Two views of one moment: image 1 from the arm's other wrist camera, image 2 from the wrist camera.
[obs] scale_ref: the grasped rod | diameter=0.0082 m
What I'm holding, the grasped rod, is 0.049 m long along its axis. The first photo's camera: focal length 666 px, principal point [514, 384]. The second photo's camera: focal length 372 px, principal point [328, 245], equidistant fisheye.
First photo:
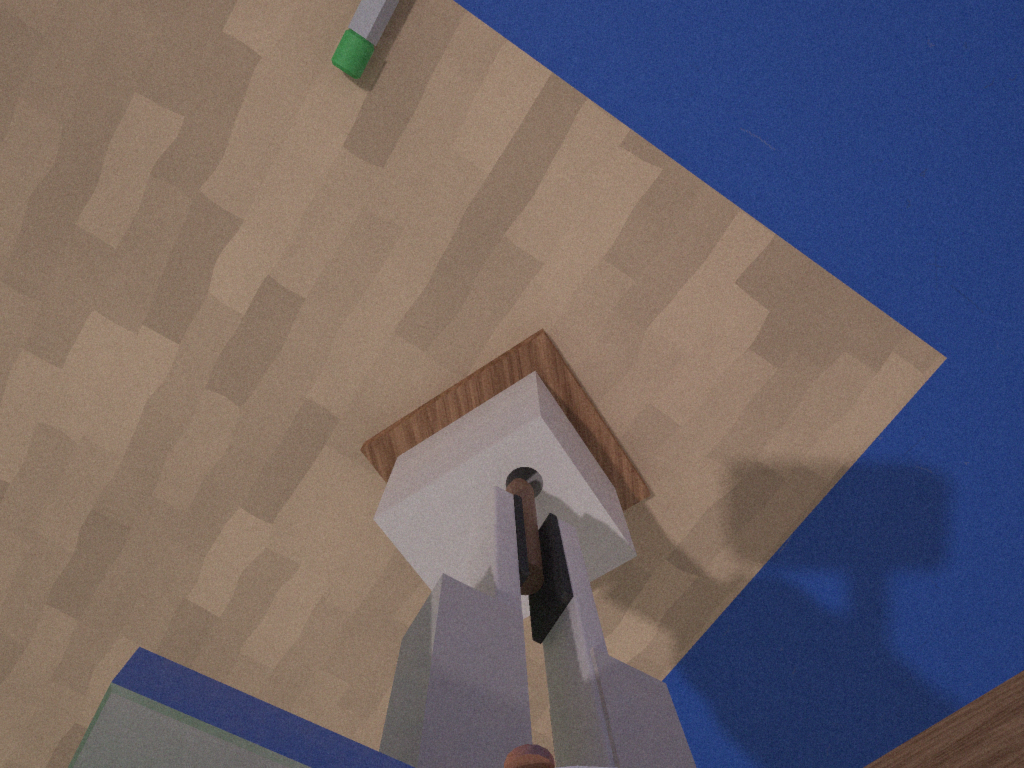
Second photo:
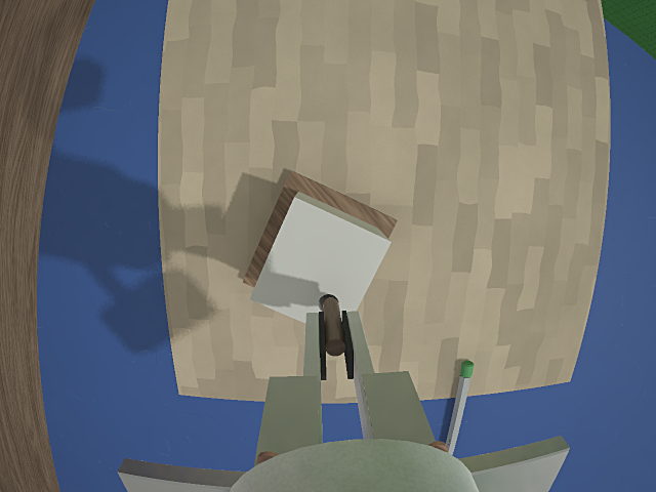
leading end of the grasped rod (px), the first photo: [518, 486]
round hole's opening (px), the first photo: [524, 483]
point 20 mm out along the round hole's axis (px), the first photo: [525, 518]
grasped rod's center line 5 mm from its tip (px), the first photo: [519, 493]
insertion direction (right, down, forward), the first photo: [0.00, -0.31, 0.95]
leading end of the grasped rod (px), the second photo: [330, 301]
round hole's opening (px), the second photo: [328, 304]
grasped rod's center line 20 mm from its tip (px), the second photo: [332, 317]
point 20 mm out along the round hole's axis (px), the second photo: [329, 318]
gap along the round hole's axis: 0.2 mm
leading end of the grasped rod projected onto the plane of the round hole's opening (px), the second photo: [330, 301]
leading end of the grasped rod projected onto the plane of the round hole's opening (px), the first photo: [518, 485]
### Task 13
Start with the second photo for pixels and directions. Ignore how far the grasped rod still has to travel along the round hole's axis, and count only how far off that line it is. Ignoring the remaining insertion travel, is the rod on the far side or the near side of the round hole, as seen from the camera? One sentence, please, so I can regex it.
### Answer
It is on the near side.
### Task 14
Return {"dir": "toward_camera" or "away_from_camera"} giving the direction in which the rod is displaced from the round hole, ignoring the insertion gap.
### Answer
{"dir": "toward_camera"}
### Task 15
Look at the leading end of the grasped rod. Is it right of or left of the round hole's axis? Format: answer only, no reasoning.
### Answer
right
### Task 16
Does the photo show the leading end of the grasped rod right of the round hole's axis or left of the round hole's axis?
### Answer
right
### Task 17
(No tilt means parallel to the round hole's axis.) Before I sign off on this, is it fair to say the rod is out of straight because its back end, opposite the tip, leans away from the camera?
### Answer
Yes
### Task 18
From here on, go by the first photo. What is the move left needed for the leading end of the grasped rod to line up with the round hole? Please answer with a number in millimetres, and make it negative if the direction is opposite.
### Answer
-1.6
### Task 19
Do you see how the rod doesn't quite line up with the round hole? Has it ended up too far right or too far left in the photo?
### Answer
It's ended up too far left.
